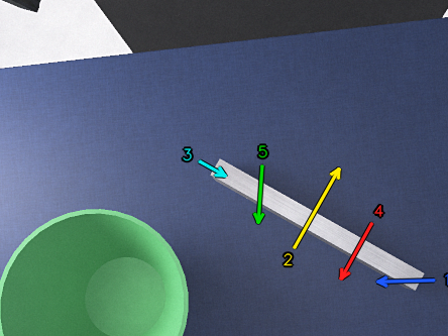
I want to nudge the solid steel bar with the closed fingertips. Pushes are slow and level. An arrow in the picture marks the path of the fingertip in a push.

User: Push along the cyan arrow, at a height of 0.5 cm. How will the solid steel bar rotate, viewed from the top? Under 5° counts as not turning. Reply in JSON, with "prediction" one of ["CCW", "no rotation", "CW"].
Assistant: {"prediction": "no rotation"}

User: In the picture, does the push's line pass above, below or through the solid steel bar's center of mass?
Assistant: Through it

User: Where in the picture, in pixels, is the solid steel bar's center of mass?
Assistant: [315, 225]

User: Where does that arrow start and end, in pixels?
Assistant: From [199, 161] to [224, 175]
